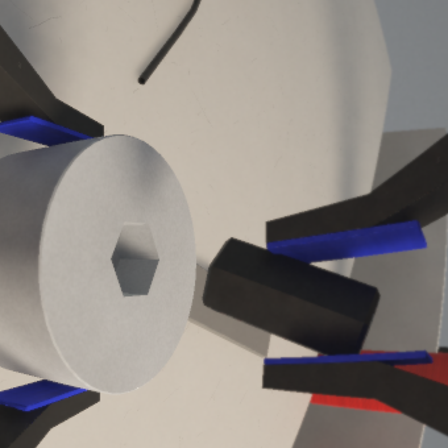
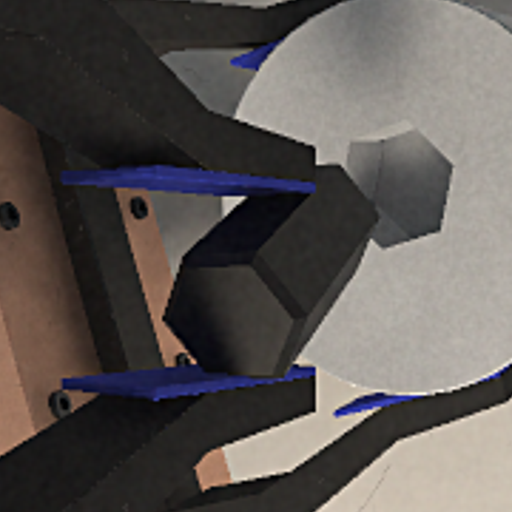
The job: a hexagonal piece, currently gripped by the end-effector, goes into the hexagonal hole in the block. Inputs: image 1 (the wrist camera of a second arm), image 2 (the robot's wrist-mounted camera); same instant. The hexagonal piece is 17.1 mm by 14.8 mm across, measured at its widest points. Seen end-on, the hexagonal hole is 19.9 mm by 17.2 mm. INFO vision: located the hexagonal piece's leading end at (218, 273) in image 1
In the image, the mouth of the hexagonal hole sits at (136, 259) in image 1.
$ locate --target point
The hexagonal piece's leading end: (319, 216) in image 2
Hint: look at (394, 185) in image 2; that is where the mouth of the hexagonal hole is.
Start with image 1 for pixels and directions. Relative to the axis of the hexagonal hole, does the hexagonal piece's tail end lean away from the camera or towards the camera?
away
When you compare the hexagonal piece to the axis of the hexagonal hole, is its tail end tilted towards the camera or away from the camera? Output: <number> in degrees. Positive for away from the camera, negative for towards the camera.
5
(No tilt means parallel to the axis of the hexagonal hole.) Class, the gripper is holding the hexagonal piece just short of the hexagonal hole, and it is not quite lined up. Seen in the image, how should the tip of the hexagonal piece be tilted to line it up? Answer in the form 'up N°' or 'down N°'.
down 18°
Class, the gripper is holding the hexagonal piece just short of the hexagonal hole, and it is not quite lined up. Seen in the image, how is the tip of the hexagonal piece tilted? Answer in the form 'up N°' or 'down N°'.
up 18°
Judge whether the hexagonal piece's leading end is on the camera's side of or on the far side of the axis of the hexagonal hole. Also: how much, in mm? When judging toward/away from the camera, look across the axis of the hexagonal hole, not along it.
camera's side, 1.7 mm
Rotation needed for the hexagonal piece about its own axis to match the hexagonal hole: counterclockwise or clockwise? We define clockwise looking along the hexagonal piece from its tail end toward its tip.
counterclockwise
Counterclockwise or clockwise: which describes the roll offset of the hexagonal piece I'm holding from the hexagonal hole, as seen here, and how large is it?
Clockwise, 15°.
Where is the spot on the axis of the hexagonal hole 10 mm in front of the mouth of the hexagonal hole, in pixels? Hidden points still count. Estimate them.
(173, 259)
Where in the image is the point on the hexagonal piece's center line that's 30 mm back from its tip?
(353, 324)
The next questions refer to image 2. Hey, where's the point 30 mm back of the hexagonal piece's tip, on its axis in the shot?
(239, 310)
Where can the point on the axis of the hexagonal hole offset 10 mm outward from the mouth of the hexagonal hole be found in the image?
(365, 188)
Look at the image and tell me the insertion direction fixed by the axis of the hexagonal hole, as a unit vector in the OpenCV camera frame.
[0.51, -0.07, 0.86]
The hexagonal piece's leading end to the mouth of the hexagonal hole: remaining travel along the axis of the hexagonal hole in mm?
22.4 mm
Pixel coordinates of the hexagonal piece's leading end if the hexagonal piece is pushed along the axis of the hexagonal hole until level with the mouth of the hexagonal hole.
(389, 206)
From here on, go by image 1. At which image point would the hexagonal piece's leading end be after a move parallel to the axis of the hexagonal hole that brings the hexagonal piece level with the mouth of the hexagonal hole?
(132, 271)
